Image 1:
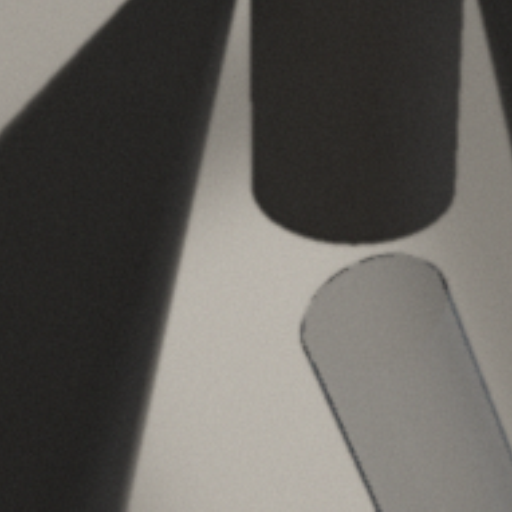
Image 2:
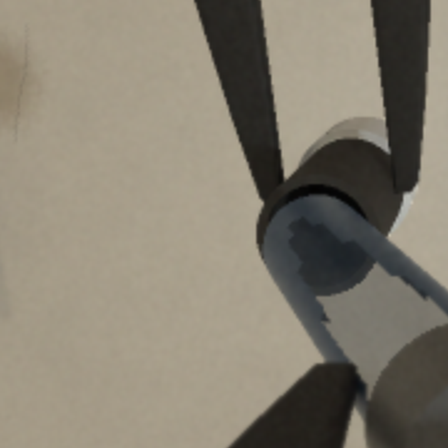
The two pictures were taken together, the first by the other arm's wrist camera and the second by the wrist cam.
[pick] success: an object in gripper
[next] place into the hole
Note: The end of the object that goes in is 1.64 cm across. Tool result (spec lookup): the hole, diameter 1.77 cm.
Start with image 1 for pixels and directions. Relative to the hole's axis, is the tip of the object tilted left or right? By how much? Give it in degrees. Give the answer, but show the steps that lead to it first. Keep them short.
Tip at (370, 303)
20 mm back along its center line: (429, 444)
If it were straight, that would be at (367, 456)
The difference has a component of 62.2 px right
At about 9.17 px/mm, that's 62.2 / 9.17 = 6.8 mm
Its back end leans asin(6.8 / 20) = 20° that way, so its tip points left
Final answer: left, 20°
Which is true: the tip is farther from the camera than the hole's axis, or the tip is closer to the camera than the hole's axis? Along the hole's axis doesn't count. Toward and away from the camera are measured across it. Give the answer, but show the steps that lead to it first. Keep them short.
Image 1: tip at (370, 303), hole at (353, 182)
Image 2: tip at (314, 246), hole at (318, 236)
Let g be the gap along the axis, d the offset away from image 1's camera, and s the offset to the right in image 1
s ≈ 1.9 mm
In image 1 it looks 12.1 mm out along the axis: 0.83 g - 0.55 d = 12.1
In image 2 it looks 1.5 mm out along the axis: 0.28 g + 0.69 d - 0.67 s = 1.5
Solving: g = 13.6 mm, d = -1.5 mm
Final answer: closer
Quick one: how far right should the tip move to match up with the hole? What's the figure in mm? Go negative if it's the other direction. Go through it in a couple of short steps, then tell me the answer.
Tip at (370, 303), hole at (353, 182)
Gap along the axis ≈ 13.6 mm
Pushed straight in, it lands at (372, 190)
Its miss has a component of 19.2 px right
Scale that way ≈ 9.87 px/mm
Offset = 19.2 / 9.87 = 1.9 mm
Final answer: -1.9
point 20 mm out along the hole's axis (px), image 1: (351, 344)
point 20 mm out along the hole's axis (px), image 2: (296, 265)
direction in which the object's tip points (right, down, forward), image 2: [-0.31, -0.23, 0.92]
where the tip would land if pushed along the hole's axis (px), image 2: (328, 227)
